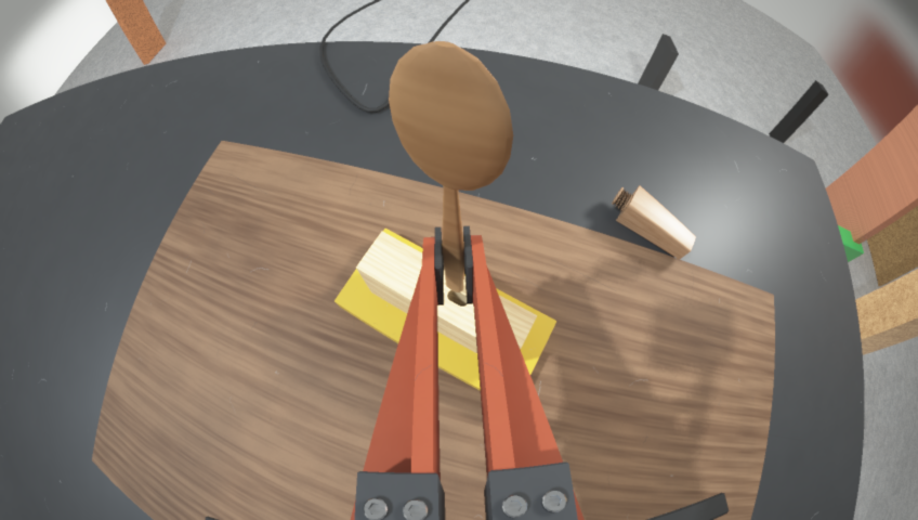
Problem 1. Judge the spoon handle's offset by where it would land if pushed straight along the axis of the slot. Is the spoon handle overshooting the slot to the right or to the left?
left
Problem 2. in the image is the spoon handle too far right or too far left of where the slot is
too far left
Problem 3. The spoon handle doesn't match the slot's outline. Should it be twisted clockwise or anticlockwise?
clockwise
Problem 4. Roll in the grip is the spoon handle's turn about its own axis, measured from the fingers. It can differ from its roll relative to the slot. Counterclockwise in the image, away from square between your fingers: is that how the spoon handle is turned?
No
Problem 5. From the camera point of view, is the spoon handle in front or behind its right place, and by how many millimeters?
Behind, 2 mm
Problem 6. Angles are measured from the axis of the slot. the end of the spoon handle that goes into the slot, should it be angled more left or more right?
left
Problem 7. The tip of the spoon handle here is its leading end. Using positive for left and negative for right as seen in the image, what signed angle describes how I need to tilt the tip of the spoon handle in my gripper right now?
3°
